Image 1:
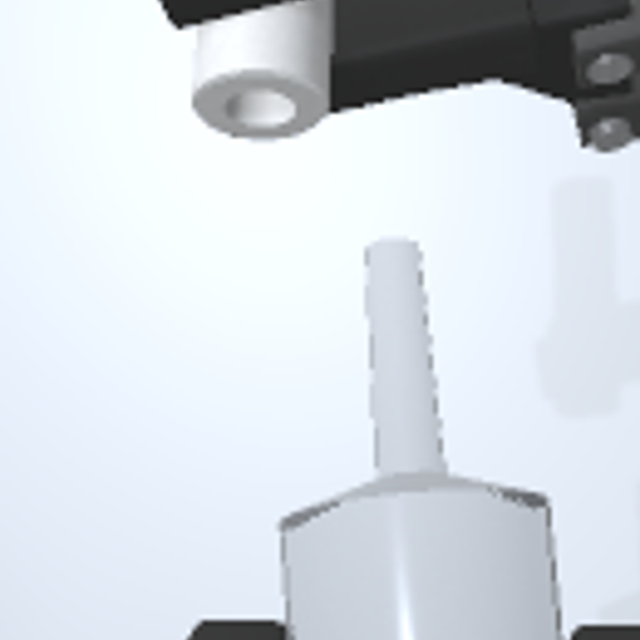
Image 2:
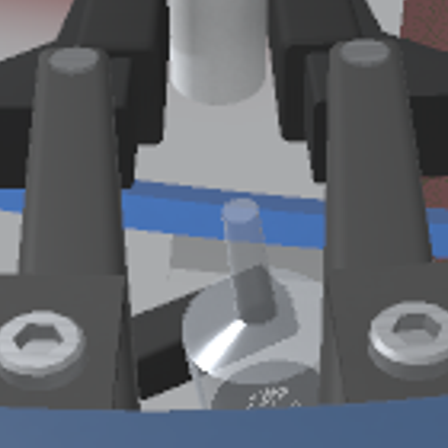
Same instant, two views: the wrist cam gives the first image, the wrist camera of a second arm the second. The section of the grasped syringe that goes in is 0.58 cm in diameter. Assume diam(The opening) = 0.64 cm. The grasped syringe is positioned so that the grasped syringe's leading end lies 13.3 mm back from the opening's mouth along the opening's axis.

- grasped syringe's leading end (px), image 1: (391, 247)
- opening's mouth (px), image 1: (260, 108)
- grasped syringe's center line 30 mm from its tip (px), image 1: (421, 595)
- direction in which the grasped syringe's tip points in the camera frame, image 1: [-0.09, -0.99, 0.12]
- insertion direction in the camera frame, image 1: [-0.02, -0.97, 0.24]
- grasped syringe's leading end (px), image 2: (239, 210)
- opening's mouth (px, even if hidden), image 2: (218, 76)
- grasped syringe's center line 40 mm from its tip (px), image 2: (270, 389)
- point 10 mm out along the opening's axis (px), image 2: (218, 133)
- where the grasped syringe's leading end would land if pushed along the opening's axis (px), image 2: (241, 136)
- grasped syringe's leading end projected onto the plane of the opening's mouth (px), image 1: (393, 113)

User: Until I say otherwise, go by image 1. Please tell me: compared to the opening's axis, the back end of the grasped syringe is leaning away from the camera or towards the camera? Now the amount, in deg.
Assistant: away, 7°

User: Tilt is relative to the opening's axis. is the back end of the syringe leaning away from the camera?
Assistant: yes

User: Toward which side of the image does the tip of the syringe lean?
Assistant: Left

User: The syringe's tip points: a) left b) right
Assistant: a
